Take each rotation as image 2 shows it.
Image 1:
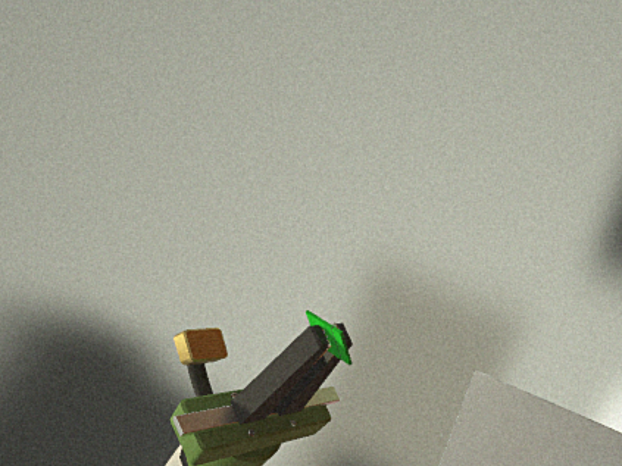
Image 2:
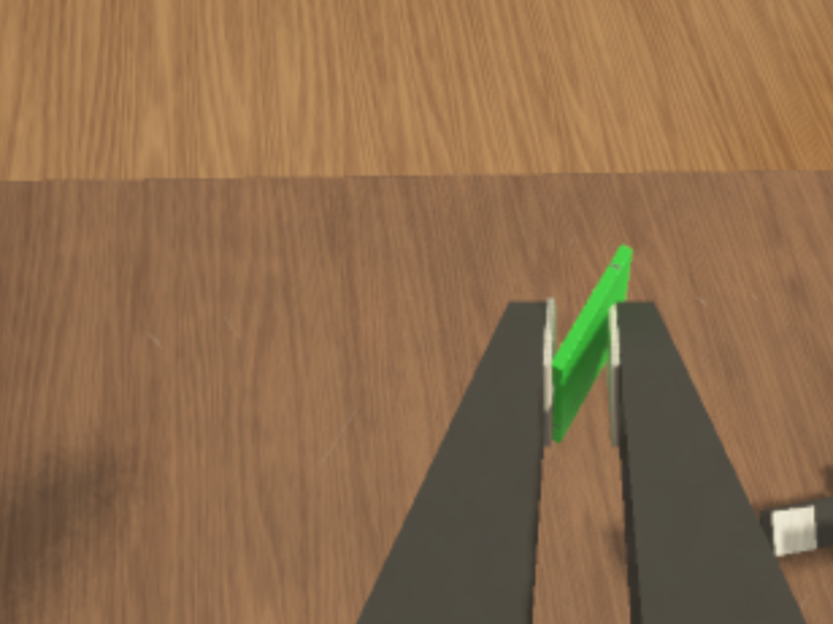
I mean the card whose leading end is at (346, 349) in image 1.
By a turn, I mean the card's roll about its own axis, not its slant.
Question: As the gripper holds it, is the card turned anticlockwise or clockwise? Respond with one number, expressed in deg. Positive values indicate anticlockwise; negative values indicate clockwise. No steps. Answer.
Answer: -28
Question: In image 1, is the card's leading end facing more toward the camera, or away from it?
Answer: toward
